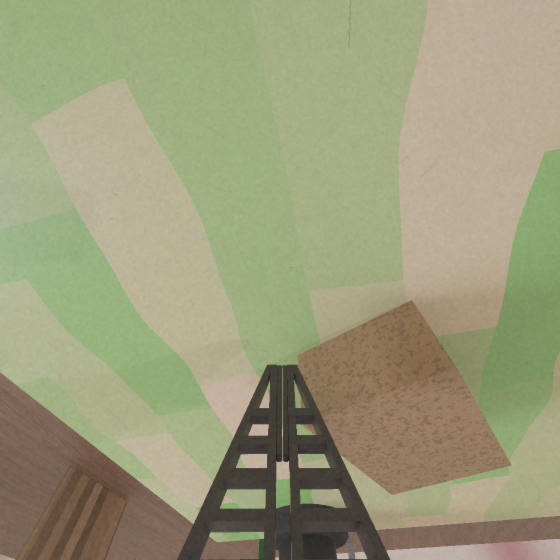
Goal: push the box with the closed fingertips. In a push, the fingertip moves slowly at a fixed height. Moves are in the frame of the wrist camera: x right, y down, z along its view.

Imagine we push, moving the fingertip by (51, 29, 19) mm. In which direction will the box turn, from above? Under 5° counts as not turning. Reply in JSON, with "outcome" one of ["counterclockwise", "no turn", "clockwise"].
{"outcome": "no turn"}
